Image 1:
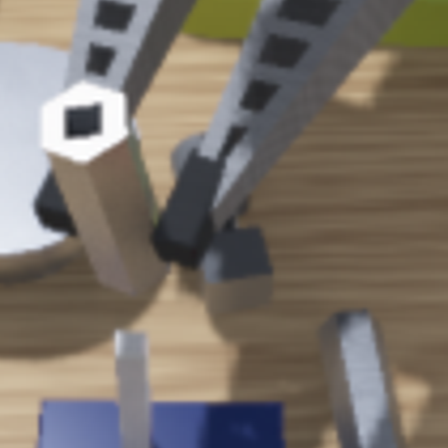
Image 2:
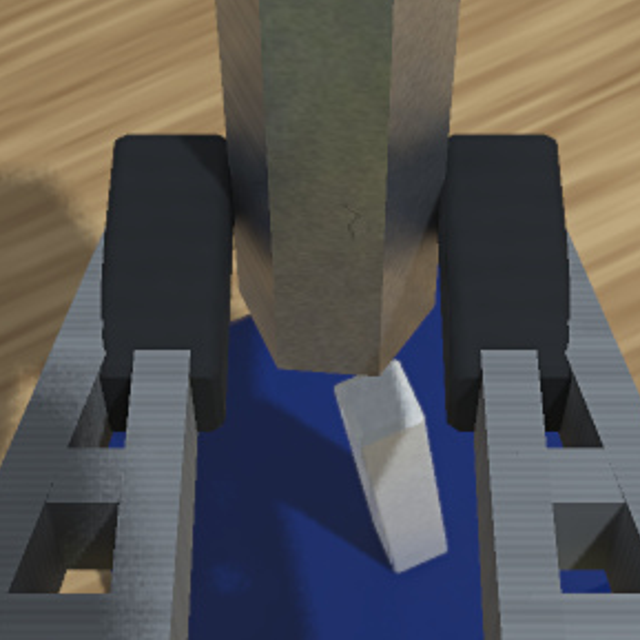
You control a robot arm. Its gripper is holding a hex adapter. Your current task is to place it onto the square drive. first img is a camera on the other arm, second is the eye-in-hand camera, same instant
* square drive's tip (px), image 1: (131, 342)
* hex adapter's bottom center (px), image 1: (134, 262)
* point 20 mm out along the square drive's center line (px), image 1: (127, 281)
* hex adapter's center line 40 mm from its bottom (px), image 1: (86, 129)
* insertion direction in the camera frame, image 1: [0.02, 0.50, 0.86]
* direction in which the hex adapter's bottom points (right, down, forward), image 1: [0.18, 0.41, 0.89]
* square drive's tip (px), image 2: (378, 400)
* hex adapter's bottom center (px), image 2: (336, 300)
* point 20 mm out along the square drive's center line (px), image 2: (356, 310)
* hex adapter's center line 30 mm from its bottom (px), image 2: (336, 38)
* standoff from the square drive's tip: 24.9 mm
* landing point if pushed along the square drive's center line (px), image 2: (366, 414)
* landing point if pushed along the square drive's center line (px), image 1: (138, 339)
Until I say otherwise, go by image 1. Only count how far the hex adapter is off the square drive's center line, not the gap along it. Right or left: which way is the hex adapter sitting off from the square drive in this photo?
right
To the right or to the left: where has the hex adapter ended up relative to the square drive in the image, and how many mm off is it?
To the right, 1.5 mm
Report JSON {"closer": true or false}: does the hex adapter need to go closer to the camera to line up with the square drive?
{"closer": true}
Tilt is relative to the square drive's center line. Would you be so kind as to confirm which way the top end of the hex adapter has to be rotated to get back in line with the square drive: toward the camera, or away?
Away
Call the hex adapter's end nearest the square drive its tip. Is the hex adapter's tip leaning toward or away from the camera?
It's leaning away from the camera.
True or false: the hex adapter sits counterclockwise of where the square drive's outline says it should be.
True.
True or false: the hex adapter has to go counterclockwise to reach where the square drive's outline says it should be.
False.
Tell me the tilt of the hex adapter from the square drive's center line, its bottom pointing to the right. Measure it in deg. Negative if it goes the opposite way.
9
